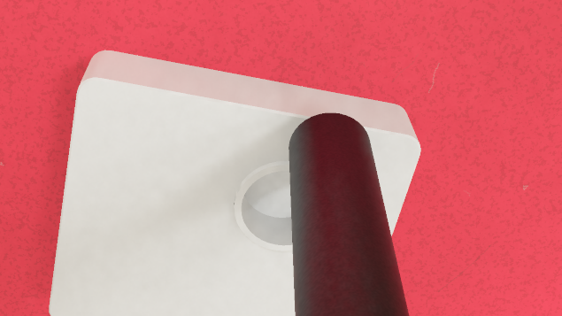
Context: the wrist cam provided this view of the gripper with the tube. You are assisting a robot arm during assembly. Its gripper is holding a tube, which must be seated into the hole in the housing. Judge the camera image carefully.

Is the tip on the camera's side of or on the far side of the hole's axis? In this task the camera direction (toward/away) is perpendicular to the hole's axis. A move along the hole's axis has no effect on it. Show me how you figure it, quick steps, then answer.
Tip at [329, 148], hole at [285, 208]
Gap along the axis ≈ 4.1 mm
Pushed straight in, it lands at [327, 140]
Its miss has a component of 62.0 px towards the camera
Scale that way ≈ 3.21 px/mm
Offset = 62.0 / 3.21 = 19.3 mm
Final answer: camera's side
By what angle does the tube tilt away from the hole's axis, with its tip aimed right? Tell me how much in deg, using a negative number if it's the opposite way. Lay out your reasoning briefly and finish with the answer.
Tip at [329, 148]
50 mm back along its center line: [346, 279]
If it were straight, that would be at [355, 274]
The difference has a component of 9.4 px left
At about 5.08 px/mm, that's 9.4 / 5.08 = 1.9 mm
Its back end leans asin(1.9 / 50) = 2° that way, so its tip points right
Final answer: 2
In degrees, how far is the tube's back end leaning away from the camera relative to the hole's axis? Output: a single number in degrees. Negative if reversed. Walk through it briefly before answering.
Tip at [329, 148]
50 mm back along its center line: [346, 279]
If it were straight, that would be at [355, 274]
The difference has a component of 3.6 px away from the camera
At about 4.04 px/mm, that's 3.6 / 4.04 = 0.9 mm
Its back end leans asin(0.9 / 50) = 1° that way, so its tip points towards the camera
Final answer: 1
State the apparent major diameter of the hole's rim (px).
89
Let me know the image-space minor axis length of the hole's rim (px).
74
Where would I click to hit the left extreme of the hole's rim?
[241, 214]
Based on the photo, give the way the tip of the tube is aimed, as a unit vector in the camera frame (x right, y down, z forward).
[0.03, -0.44, 0.90]
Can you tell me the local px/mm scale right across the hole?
3.7
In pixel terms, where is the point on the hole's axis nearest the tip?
[286, 217]
